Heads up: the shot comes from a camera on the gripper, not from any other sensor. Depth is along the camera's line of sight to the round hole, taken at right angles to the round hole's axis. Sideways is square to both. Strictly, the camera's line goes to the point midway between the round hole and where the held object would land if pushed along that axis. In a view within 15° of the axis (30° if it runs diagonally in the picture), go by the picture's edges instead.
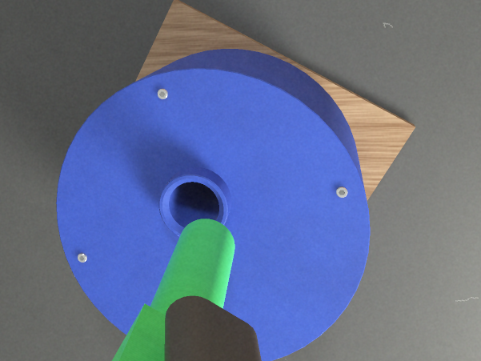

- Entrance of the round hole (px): (192,208)
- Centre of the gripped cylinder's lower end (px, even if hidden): (207,242)
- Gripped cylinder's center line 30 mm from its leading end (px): (194,285)
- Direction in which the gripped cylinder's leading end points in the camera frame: [0.17, -0.23, 0.96]
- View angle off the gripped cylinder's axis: 26°
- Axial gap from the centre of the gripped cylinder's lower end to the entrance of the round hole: 16.3 mm
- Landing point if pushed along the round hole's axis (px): (215,224)
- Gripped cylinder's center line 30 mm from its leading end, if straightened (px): (188,284)
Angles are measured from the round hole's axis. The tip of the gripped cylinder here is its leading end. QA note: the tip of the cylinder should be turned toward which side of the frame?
Right
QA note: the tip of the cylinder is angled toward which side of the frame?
Left
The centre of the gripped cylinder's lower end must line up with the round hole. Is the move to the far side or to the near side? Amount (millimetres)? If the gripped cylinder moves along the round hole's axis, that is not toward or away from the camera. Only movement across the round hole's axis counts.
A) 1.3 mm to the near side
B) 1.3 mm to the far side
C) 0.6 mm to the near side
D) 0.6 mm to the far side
A
